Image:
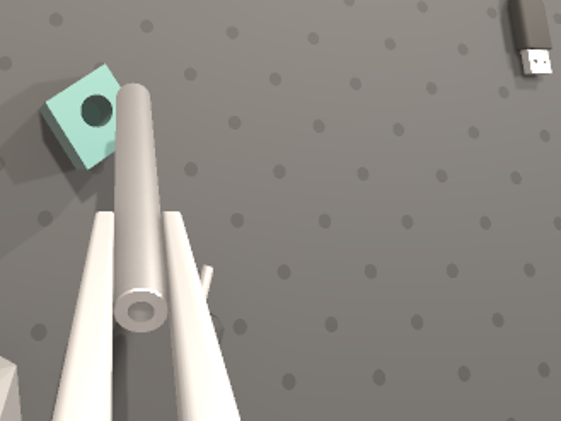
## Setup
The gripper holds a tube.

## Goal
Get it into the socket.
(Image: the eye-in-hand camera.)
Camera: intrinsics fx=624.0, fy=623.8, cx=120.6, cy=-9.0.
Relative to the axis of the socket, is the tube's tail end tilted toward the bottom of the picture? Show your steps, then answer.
Tip at (133, 98)
50 mm back along its center line: (136, 195)
If it were straight, that would be at (179, 77)
The difference has a component of 116.2 px toward the bottom of the picture
At about 4.08 px/mm, that's 116.2 / 4.08 = 28.5 mm
Its tail end leans asin(28.5 / 50) = 35° that way, so its tip points toward the top of the picture
Final answer: Yes
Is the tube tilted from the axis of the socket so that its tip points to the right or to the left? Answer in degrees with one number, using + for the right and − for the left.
10
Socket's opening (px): (96, 110)
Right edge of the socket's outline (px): (112, 111)
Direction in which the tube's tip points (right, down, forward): [0.00, -0.32, 0.95]
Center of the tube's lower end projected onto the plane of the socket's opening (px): (112, 107)
